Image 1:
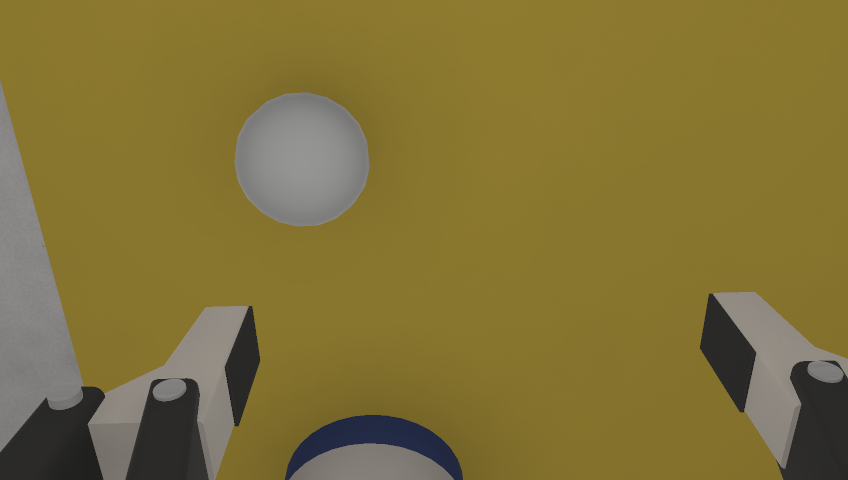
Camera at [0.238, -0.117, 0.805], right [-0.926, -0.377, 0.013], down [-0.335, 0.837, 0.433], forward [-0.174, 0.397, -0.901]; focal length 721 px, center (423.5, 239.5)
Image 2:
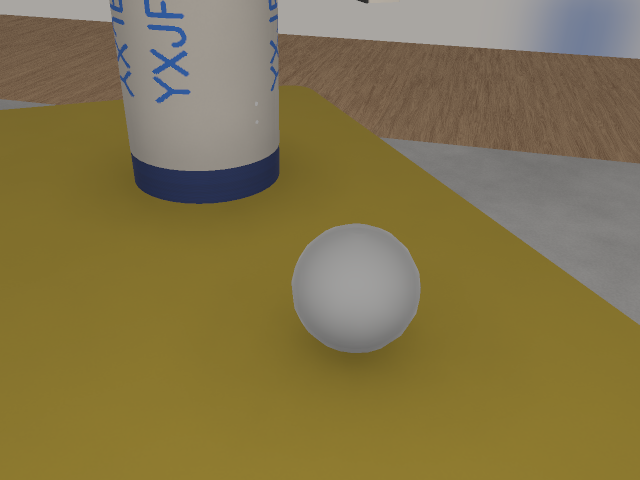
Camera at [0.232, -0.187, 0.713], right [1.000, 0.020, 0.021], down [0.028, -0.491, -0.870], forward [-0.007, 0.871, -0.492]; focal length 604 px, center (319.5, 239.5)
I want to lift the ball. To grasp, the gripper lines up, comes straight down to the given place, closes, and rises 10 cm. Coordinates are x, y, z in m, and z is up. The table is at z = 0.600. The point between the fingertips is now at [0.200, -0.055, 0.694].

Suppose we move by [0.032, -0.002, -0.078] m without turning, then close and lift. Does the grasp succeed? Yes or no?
Yes

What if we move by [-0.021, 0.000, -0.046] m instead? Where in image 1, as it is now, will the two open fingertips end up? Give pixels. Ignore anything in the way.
[374, 256] and [707, 246]

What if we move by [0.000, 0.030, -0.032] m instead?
[246, 358] and [589, 349]
